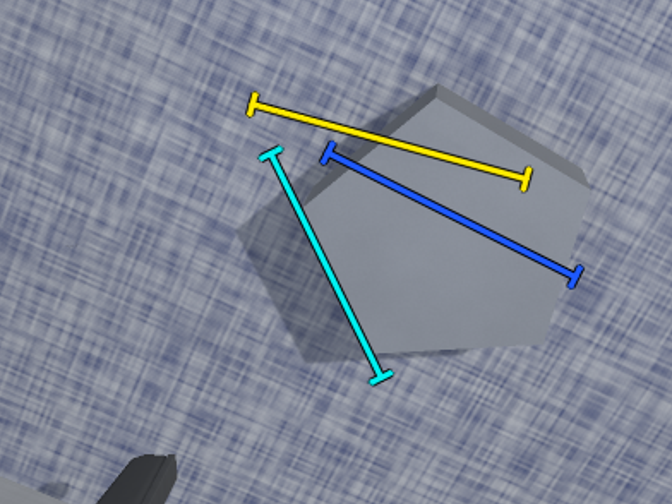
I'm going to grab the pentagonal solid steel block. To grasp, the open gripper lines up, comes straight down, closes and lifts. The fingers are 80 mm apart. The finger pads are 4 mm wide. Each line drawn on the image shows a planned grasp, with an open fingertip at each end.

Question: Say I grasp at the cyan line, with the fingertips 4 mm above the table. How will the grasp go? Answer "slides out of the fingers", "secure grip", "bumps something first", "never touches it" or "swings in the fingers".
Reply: never touches it
